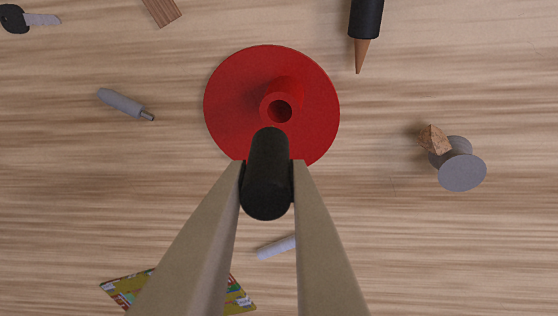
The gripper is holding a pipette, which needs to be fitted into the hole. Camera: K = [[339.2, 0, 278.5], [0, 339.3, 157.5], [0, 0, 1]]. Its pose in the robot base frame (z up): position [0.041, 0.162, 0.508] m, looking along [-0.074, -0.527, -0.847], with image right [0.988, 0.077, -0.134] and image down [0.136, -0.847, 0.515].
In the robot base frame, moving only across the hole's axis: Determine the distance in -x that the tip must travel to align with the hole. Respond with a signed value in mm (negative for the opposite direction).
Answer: -1
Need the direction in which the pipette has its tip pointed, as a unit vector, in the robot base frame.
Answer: [-0.11, -0.09, -0.99]
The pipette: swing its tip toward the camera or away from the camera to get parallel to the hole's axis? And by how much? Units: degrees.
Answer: toward, 7°
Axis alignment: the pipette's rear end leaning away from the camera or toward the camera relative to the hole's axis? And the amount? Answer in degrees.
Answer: toward, 7°
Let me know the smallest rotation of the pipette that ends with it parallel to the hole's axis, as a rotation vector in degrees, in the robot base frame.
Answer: [5, -7, 0]
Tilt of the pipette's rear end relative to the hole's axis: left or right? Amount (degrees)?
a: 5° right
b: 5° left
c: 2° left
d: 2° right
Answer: a
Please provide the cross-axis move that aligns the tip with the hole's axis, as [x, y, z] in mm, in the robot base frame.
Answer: [1.3, -0.9, 0.0]
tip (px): (271, 126)
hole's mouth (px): (279, 111)
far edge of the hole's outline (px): (276, 122)
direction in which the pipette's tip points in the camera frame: [0.01, -0.45, 0.90]
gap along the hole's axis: 24 mm
